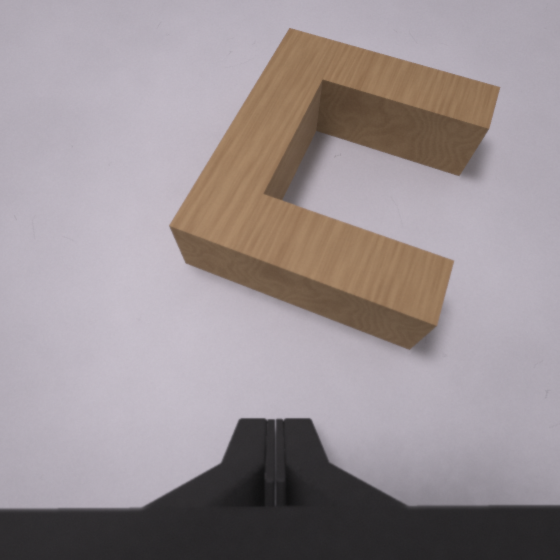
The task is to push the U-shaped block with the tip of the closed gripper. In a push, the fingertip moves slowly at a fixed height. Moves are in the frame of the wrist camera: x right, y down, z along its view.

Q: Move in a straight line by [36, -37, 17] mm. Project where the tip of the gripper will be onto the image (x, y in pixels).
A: [403, 286]

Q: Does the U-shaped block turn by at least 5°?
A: Yes
